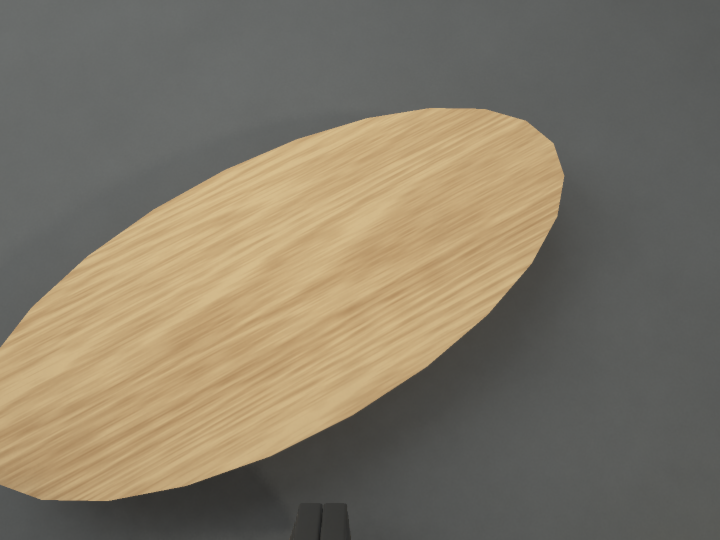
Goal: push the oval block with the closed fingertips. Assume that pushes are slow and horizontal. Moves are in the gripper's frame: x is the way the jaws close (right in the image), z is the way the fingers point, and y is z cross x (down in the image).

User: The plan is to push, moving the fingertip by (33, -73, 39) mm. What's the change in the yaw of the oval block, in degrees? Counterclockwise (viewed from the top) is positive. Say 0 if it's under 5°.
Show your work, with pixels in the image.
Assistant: The push goes from (323, 528) to (429, 254).
In the image, it goes mostly up.
The center of mass is at (289, 290).
The push's line passes right of the center of mass.
Pushing up, right of the center of mass, turns it counterclockwise.
Answer: 22

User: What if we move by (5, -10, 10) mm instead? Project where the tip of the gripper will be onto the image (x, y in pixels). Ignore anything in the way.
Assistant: (342, 476)
